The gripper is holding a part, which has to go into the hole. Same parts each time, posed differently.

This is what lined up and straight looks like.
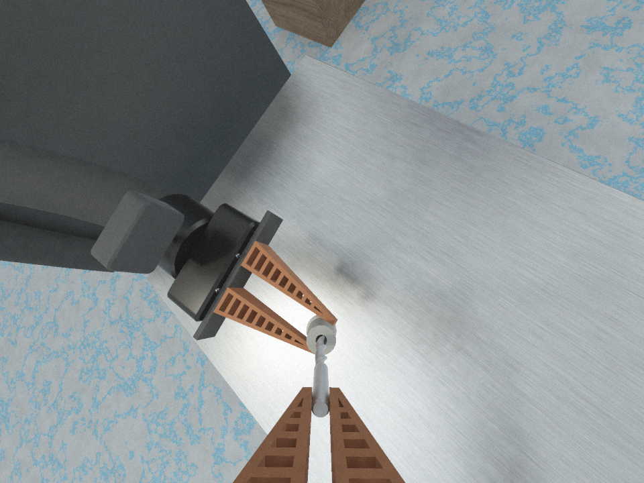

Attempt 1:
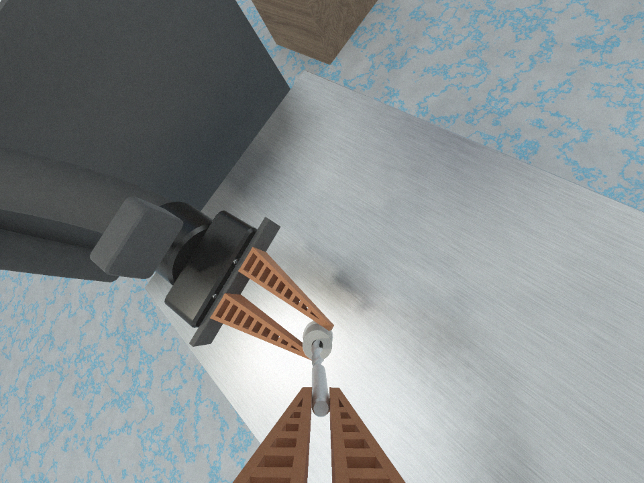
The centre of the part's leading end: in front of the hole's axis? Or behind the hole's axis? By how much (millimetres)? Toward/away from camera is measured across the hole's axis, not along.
in front, 1.1 mm
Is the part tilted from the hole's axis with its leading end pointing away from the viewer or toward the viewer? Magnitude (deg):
toward, 0.6°
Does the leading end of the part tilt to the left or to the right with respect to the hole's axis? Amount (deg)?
left, 2.4°
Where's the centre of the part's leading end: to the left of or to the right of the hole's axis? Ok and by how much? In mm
left, 0.6 mm
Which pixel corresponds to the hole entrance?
(317, 345)
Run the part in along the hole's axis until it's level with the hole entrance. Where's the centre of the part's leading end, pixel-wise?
(316, 343)

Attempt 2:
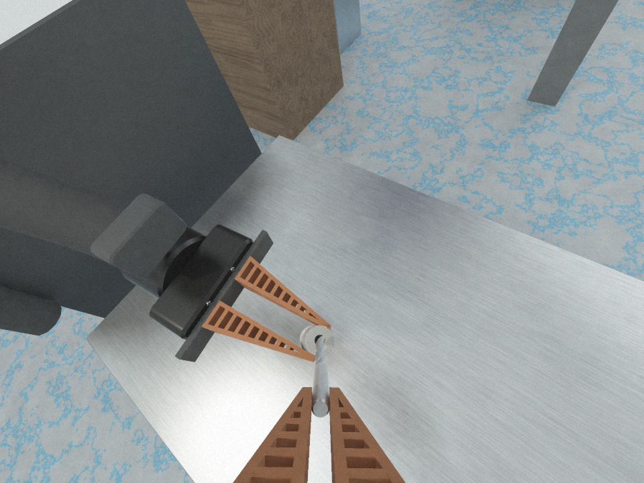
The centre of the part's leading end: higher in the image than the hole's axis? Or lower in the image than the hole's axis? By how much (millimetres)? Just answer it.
0.0 mm
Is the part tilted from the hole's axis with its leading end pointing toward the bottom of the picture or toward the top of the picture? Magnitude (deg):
up, 17.3°
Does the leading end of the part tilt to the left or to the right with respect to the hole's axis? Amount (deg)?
right, 9.5°
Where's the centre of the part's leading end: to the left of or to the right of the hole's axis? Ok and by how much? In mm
0.0 mm
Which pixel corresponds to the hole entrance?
(320, 340)
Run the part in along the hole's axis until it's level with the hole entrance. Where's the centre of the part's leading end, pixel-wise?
(320, 340)

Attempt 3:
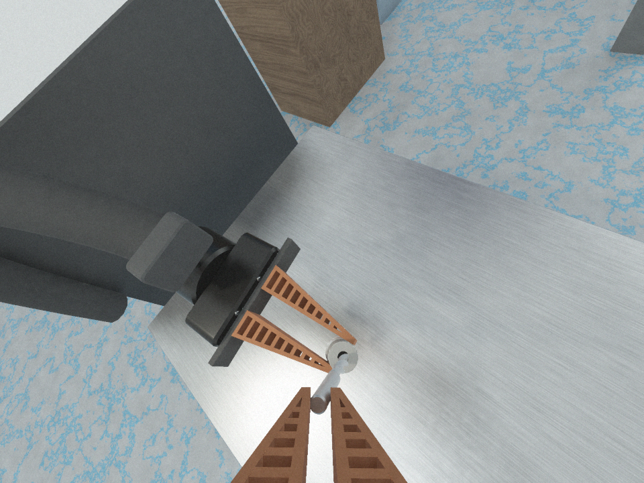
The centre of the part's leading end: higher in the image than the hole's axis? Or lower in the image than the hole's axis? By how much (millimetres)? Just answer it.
lower, 0.8 mm
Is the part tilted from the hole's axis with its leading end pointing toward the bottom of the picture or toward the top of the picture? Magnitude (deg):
up, 4.2°
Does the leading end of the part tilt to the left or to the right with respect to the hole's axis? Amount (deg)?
right, 12.8°
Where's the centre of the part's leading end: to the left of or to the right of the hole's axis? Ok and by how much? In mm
right, 1.1 mm
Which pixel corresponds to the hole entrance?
(343, 357)
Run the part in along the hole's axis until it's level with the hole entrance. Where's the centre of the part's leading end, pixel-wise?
(344, 358)

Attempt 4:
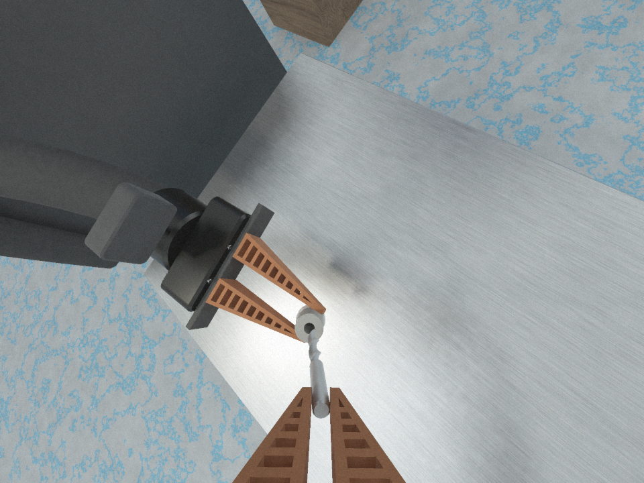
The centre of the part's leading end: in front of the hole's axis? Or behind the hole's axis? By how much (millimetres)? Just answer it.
behind, 1.8 mm
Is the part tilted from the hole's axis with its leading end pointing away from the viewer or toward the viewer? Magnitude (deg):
toward, 3.0°
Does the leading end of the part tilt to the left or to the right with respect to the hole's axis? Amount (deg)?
left, 4.8°
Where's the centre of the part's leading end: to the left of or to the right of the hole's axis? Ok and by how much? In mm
right, 3.0 mm
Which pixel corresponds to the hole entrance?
(309, 328)
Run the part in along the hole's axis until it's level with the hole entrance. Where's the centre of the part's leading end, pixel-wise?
(312, 331)
